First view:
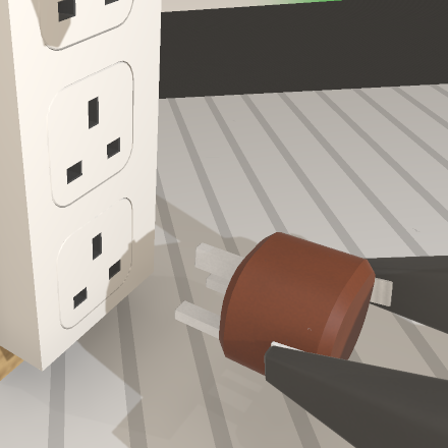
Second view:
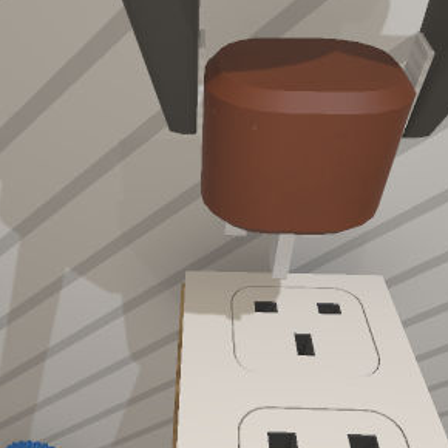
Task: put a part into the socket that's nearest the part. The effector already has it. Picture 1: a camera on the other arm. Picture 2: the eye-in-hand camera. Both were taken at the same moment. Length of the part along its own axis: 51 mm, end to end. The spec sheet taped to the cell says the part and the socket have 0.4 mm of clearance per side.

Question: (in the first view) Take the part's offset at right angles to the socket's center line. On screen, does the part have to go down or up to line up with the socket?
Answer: Down
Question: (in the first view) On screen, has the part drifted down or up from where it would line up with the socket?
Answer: Up
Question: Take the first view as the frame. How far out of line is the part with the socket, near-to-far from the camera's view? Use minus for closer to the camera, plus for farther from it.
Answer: +9 mm
